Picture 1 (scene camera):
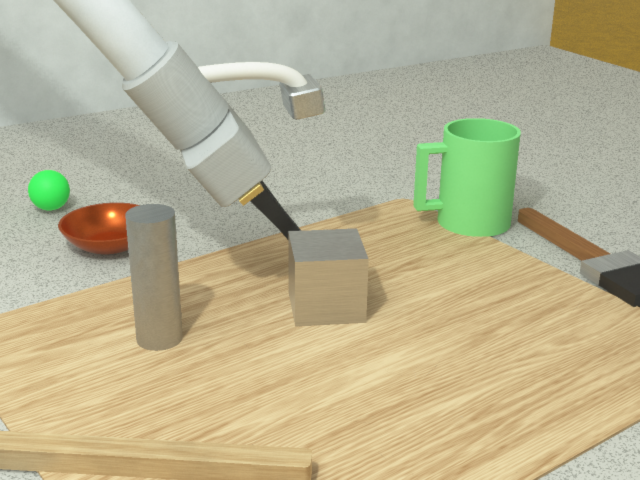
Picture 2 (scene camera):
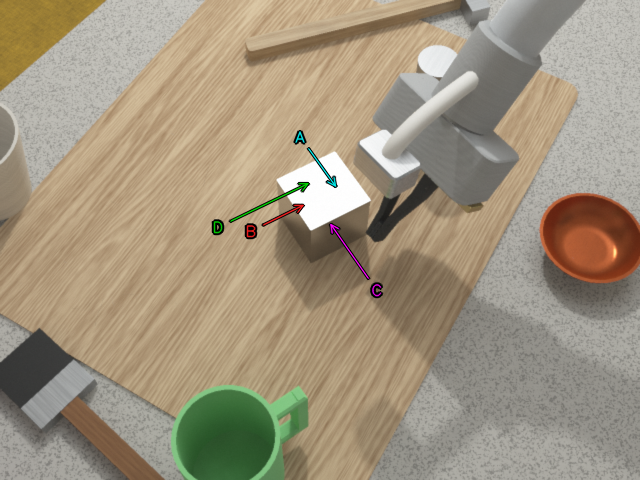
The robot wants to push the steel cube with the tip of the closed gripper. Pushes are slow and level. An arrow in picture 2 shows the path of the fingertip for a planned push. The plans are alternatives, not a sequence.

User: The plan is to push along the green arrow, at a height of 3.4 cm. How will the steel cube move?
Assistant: It slides, and turns clockwise by about 60° (seen from above).

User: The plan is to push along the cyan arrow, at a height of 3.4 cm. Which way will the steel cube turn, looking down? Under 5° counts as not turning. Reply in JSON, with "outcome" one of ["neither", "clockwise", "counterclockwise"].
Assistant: {"outcome": "clockwise"}
